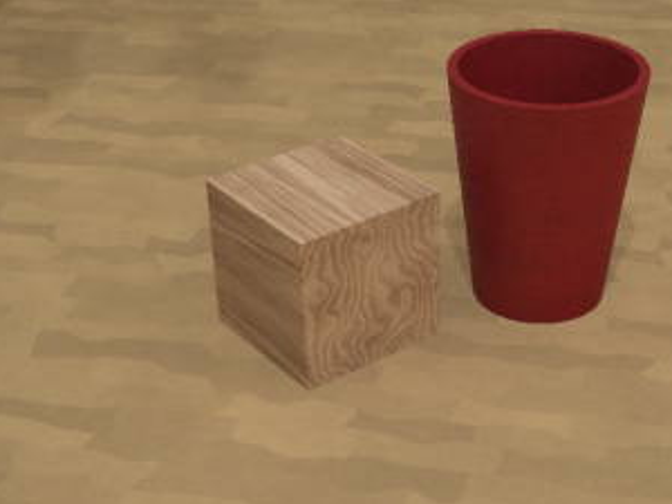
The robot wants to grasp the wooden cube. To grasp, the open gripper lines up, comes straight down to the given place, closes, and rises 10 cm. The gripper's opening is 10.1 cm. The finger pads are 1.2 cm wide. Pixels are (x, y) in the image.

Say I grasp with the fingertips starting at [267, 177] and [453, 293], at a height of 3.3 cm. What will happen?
It's held firmly, and lifts cleanly.
